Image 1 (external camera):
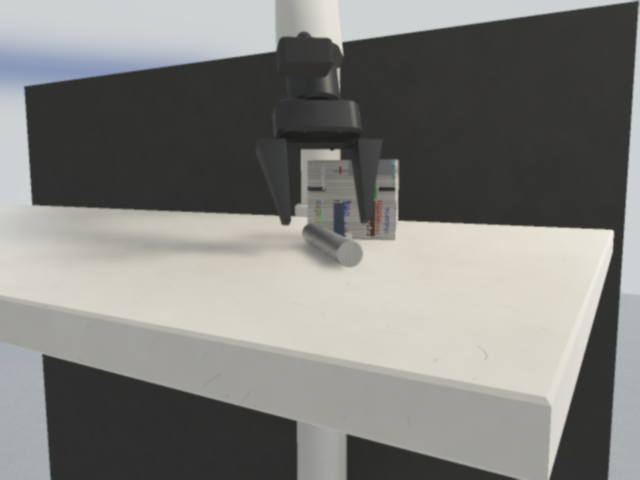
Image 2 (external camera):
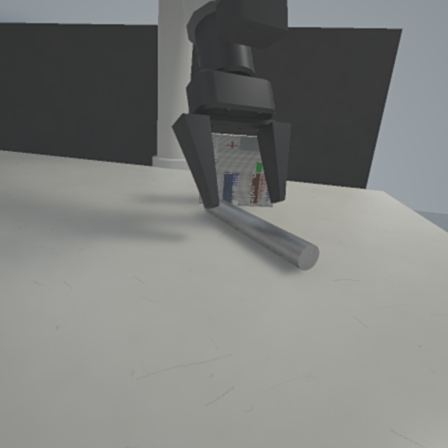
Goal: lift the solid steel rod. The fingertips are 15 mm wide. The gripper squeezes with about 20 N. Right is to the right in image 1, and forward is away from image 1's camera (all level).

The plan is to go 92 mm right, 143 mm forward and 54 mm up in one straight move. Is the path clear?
No.
